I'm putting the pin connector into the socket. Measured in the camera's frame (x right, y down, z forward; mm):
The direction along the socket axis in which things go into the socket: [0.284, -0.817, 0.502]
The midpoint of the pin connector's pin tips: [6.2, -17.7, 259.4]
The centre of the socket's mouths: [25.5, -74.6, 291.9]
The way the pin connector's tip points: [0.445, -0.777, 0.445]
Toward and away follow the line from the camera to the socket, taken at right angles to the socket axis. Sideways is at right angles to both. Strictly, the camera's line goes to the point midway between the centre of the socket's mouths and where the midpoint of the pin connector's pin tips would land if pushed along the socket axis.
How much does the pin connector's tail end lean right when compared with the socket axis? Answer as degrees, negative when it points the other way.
-10
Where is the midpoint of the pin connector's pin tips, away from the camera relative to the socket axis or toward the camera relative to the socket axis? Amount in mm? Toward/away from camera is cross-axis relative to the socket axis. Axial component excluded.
away, 2.0 mm
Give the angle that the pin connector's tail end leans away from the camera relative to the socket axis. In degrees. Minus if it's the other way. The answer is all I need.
3
